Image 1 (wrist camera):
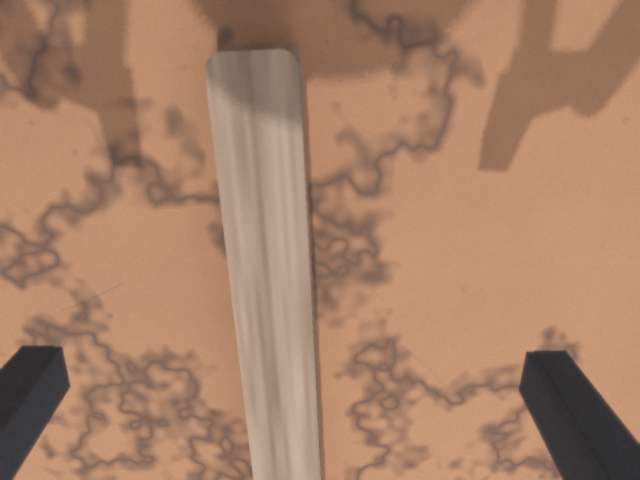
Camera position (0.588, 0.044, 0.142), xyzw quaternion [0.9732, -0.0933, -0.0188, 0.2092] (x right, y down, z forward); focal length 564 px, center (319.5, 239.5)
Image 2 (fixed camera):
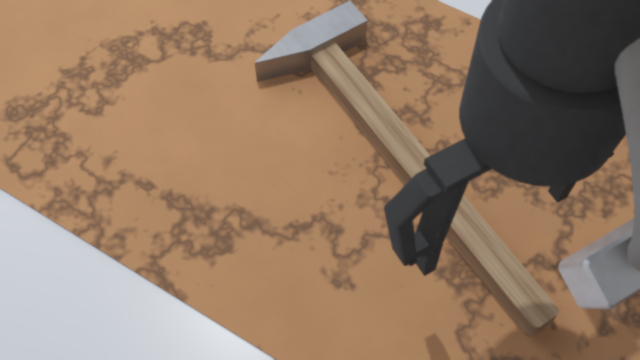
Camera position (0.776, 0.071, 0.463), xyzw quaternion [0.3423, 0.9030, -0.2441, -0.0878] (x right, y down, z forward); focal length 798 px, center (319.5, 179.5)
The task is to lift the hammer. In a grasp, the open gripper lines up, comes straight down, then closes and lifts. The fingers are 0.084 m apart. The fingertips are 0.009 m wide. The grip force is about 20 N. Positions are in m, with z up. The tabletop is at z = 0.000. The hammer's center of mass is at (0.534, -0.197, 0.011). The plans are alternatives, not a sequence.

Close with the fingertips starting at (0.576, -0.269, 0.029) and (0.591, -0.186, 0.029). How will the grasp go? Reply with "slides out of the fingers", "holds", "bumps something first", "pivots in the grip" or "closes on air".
closes on air

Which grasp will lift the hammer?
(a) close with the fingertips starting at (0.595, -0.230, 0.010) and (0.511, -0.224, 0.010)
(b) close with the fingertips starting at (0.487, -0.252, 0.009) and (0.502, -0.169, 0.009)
(b)

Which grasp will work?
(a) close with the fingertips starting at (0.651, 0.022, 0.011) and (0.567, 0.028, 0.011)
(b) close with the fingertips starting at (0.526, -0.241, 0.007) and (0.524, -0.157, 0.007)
(b)

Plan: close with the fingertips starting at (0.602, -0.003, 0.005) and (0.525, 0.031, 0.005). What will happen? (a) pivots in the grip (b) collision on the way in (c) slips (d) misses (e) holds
a

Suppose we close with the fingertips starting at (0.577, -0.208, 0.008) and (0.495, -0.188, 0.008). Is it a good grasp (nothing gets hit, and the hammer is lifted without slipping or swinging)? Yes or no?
Yes
